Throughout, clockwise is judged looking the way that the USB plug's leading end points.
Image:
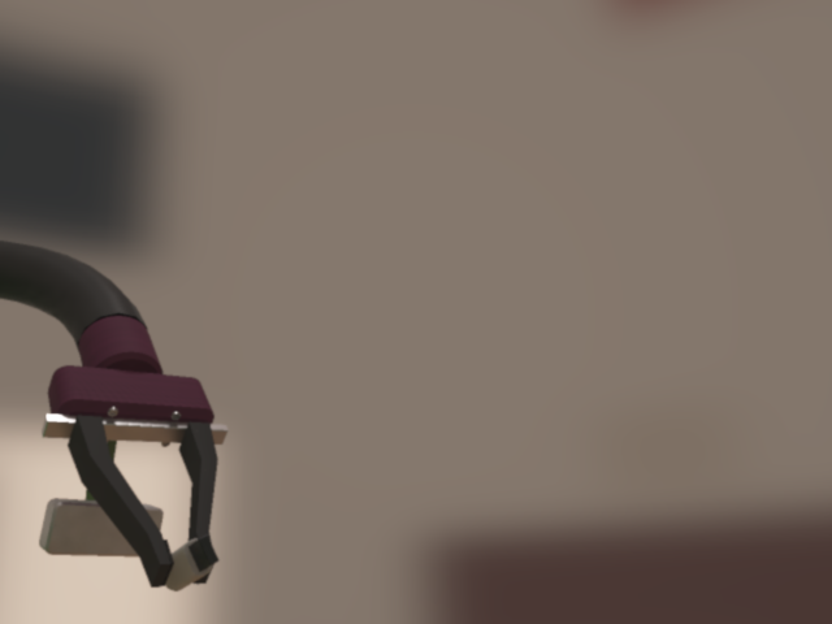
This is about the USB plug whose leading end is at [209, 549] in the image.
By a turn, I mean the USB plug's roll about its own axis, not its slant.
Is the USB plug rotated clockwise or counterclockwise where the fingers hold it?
Clockwise
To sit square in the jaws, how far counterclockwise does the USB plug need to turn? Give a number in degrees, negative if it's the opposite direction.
22
